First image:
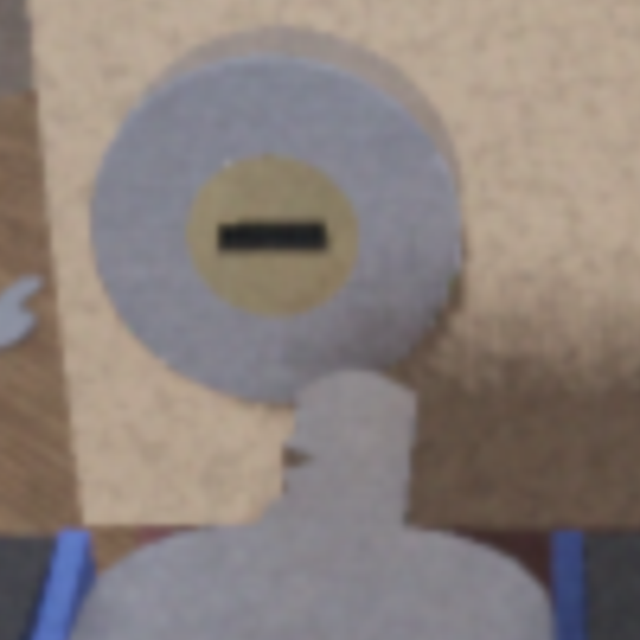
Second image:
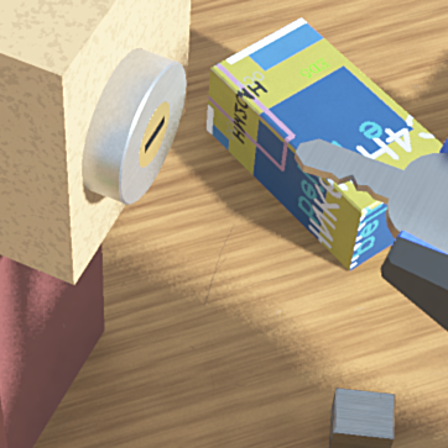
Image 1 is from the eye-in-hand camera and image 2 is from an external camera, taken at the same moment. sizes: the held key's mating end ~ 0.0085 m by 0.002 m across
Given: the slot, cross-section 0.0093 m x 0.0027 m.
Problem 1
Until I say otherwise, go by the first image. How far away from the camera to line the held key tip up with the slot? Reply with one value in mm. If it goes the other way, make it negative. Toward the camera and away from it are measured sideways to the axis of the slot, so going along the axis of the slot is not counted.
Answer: 2.5
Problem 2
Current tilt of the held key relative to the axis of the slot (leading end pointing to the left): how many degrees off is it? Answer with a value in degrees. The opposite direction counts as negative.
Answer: 0
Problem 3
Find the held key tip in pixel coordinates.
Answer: (356, 385)
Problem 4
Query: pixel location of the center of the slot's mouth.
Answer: (272, 237)
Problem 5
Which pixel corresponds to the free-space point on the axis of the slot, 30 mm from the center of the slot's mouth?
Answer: (223, 398)
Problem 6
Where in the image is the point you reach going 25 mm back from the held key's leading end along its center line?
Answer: (326, 575)
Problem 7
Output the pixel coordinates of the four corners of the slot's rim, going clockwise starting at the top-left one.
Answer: (216, 222), (327, 221), (328, 252), (218, 253)
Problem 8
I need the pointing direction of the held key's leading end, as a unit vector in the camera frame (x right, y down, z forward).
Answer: [0.00, -0.47, 0.88]
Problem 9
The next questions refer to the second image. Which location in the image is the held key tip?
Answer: (297, 150)
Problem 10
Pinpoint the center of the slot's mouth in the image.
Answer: (154, 134)
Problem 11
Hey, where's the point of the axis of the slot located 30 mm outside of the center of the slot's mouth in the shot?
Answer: (286, 184)
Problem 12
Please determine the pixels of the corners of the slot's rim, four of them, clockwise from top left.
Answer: (164, 115), (164, 124), (144, 154), (144, 145)
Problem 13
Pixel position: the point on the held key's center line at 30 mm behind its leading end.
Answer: (434, 201)
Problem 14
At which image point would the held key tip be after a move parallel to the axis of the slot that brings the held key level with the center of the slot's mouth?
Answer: (173, 104)
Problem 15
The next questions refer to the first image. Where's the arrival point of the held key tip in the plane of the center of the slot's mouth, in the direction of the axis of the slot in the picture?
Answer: (382, 234)
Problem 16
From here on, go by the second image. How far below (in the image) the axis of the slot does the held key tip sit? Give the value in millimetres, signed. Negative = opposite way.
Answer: -7.2
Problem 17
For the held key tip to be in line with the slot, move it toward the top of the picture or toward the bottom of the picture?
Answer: Down
